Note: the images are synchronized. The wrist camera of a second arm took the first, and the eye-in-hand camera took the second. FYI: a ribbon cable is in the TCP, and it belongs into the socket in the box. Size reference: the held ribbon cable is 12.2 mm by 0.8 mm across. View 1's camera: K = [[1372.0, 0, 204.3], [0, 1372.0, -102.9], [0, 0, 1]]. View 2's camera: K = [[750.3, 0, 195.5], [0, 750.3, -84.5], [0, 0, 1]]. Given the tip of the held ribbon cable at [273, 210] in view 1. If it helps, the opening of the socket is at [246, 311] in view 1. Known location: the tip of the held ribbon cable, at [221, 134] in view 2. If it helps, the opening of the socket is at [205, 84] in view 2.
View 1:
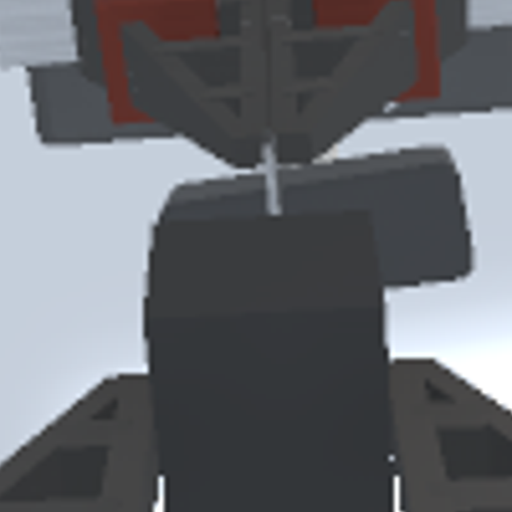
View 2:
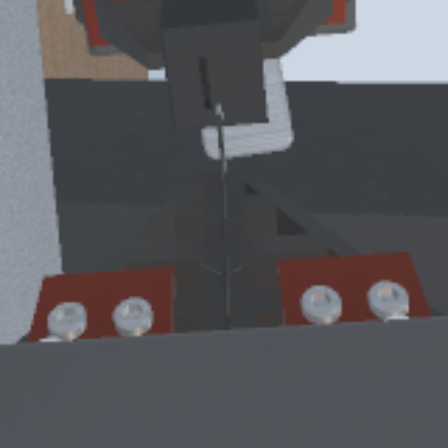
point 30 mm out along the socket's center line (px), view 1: [244, 159]
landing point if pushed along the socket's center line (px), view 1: [278, 310]
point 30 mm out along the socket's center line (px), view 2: [204, 176]
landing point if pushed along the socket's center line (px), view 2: [220, 83]
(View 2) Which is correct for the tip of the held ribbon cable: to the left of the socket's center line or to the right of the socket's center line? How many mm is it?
right, 3.1 mm
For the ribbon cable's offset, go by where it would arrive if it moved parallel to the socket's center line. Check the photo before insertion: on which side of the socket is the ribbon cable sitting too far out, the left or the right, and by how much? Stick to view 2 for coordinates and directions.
The right, 3.1 mm
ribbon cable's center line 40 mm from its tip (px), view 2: [226, 274]
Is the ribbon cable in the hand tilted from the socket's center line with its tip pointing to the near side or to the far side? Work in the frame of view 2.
far side
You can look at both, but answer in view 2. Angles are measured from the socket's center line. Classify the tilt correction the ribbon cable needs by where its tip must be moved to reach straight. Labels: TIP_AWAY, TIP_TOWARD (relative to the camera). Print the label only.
TIP_TOWARD
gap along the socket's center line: 18.3 mm
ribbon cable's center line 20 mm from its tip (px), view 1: [272, 143]
